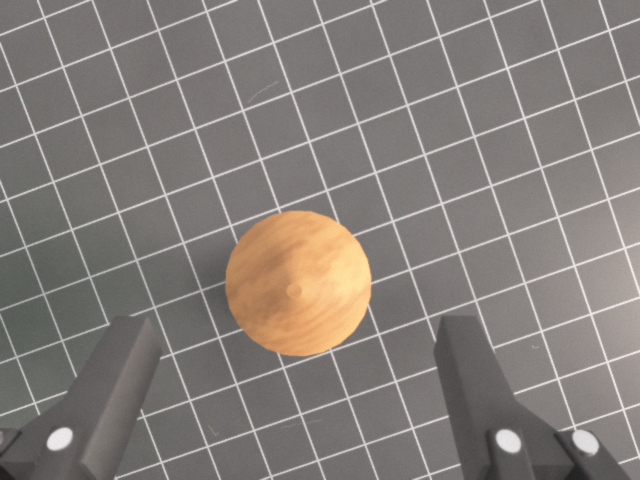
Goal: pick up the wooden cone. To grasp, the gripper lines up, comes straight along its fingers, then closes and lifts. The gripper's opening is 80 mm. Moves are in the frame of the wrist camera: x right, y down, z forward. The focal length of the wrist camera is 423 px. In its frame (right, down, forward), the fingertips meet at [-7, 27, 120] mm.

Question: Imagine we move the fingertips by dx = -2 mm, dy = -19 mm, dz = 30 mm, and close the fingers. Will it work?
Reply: No

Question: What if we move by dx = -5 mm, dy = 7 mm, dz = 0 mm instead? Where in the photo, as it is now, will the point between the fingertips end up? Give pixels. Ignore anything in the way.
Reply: [278, 359]
